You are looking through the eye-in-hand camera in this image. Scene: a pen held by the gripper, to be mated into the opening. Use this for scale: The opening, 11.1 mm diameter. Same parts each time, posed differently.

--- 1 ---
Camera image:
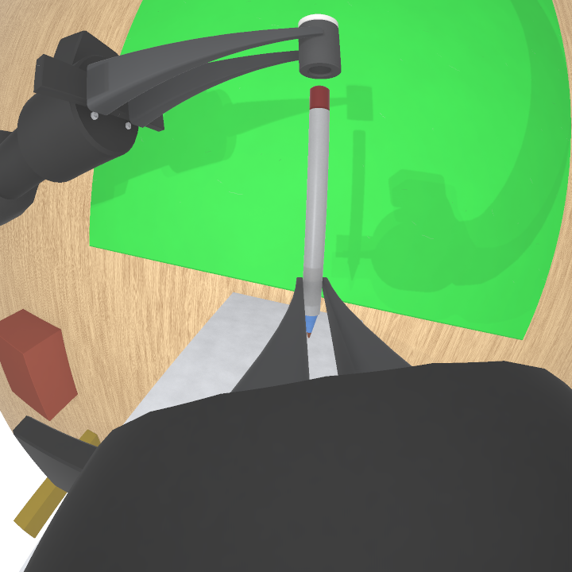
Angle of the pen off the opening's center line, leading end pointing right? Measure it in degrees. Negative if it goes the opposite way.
2
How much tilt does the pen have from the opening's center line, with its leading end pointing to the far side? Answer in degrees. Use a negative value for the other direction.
3
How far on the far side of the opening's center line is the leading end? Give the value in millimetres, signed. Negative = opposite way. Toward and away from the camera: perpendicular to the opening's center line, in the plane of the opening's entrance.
1.5
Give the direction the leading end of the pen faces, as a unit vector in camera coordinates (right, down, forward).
[0.03, -0.96, -0.28]

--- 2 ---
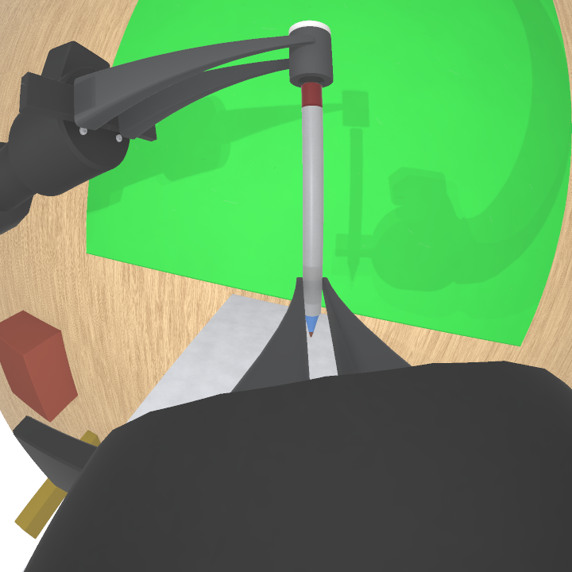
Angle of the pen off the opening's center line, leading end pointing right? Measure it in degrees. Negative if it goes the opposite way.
0
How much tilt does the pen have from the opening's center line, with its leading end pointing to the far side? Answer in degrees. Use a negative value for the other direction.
0
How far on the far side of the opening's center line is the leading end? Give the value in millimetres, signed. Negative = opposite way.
0.0
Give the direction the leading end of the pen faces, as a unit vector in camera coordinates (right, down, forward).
[-0.01, -0.94, -0.33]

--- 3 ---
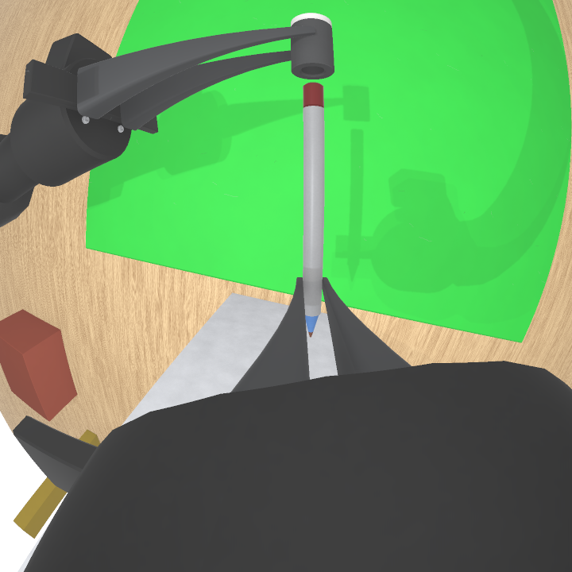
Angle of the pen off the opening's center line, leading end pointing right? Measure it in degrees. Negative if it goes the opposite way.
0
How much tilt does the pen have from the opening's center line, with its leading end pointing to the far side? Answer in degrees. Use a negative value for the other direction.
0
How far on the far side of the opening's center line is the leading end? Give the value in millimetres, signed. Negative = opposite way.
0.0
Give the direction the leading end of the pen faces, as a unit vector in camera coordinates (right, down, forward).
[0.00, -0.94, -0.33]
